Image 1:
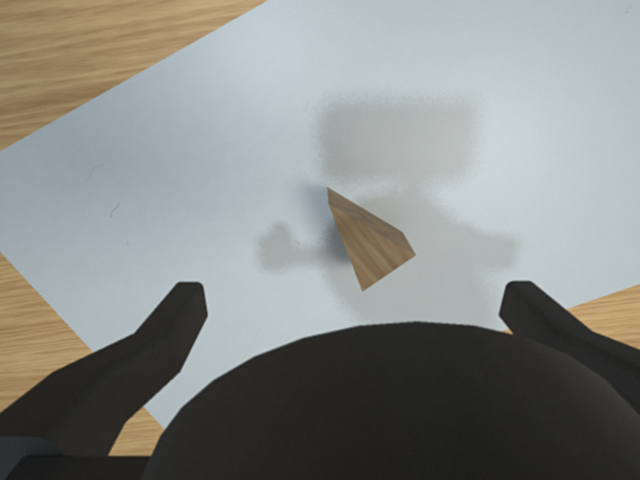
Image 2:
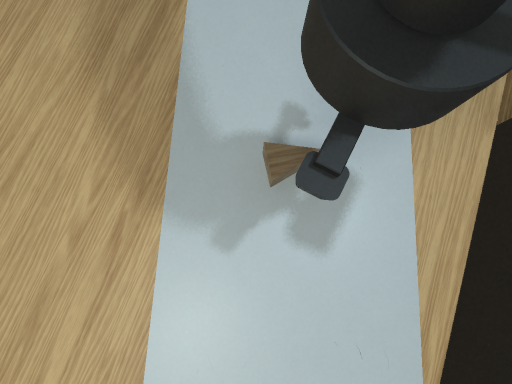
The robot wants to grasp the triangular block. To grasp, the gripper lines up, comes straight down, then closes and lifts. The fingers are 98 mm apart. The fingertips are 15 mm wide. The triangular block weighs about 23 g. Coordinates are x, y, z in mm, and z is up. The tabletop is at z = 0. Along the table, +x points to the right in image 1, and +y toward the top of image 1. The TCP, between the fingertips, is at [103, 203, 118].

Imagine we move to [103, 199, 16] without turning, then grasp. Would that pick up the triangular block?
Yes

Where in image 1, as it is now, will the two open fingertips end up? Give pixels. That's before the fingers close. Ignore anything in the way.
[256, 211] and [418, 210]

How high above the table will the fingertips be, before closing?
16 mm

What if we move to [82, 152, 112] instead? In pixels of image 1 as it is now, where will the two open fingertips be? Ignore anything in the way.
[175, 399] and [416, 398]

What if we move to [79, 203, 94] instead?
[161, 266] and [409, 265]
